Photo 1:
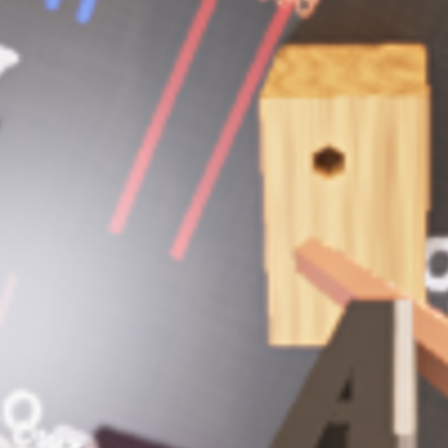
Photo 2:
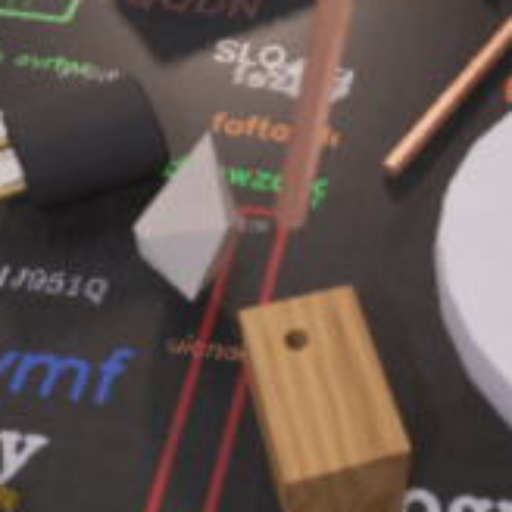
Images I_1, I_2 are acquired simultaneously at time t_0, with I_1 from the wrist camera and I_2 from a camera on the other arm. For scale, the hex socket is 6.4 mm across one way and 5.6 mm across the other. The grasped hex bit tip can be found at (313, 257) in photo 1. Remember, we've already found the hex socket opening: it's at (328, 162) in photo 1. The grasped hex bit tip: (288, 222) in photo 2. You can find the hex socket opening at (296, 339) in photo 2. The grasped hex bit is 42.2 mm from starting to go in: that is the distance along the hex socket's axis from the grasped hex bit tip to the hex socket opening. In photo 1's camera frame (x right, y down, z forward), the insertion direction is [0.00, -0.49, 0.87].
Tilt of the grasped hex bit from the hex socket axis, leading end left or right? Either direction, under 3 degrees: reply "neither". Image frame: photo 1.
left

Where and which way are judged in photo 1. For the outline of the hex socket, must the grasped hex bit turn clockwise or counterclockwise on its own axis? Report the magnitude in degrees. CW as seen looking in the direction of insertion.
Can't tell exactly from this view: probably between 7 degrees clockwise and 23 degrees counterclockwise. I'd look again from closer, or from another side.

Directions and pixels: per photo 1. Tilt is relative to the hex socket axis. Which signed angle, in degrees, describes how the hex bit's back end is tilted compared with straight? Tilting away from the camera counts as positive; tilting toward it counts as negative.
-16°
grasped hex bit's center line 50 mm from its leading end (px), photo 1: (418, 334)
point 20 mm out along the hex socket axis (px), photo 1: (322, 205)
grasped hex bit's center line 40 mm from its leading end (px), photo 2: (327, 36)
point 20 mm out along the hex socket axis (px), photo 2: (293, 289)
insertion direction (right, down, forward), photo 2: [-0.05, 0.62, 0.79]
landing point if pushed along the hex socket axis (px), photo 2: (296, 336)
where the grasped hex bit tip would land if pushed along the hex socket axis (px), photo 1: (329, 158)
